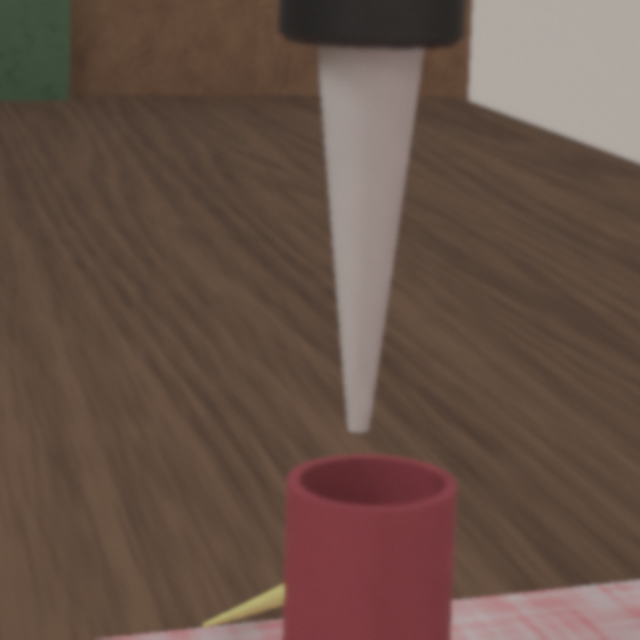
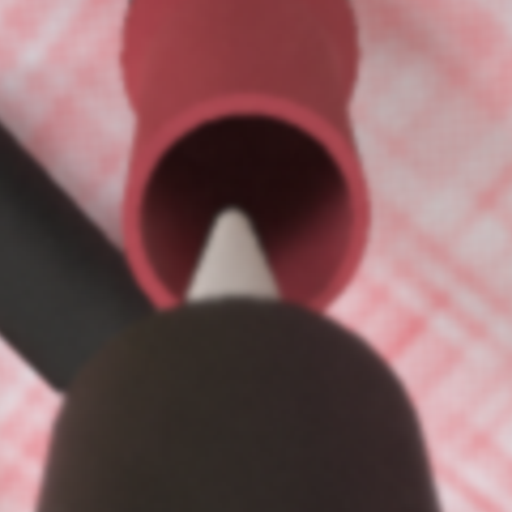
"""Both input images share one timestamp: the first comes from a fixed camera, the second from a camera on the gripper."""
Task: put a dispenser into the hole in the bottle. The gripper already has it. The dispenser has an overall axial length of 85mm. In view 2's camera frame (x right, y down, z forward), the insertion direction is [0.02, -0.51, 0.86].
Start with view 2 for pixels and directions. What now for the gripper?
It's lined up and straight, so slide it straight in.
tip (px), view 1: [358, 429]
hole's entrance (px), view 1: [372, 481]
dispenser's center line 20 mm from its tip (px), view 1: [363, 257]
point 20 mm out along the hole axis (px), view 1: [378, 310]
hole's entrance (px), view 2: [245, 221]
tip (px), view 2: [232, 227]
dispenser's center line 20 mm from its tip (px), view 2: [233, 318]
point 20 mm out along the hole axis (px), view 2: [249, 308]
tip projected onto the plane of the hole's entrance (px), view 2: [232, 203]
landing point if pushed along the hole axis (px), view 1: [356, 481]
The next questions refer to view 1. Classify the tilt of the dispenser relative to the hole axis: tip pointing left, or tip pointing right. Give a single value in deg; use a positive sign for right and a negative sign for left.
0
